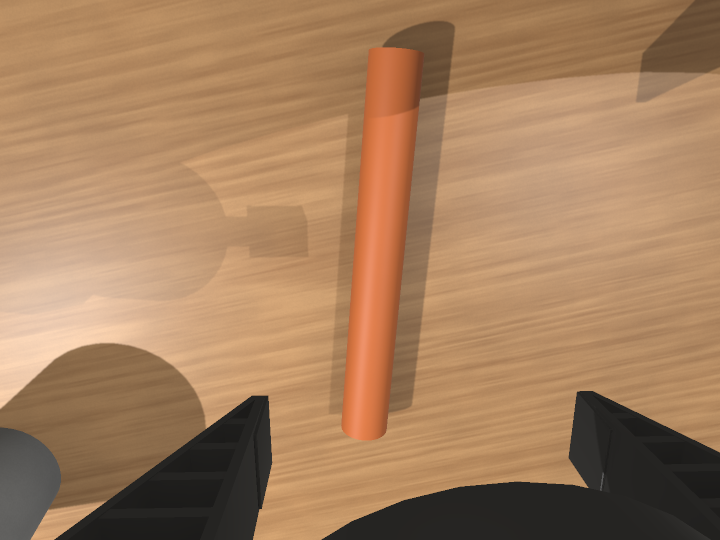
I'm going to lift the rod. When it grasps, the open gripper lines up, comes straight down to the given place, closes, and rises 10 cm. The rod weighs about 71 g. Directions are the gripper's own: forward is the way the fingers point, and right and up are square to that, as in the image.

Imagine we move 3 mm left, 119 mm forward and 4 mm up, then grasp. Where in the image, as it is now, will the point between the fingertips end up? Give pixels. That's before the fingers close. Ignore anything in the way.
[378, 265]

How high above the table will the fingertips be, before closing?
28 mm

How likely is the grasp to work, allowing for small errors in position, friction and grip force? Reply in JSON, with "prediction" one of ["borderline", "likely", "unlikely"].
{"prediction": "unlikely"}
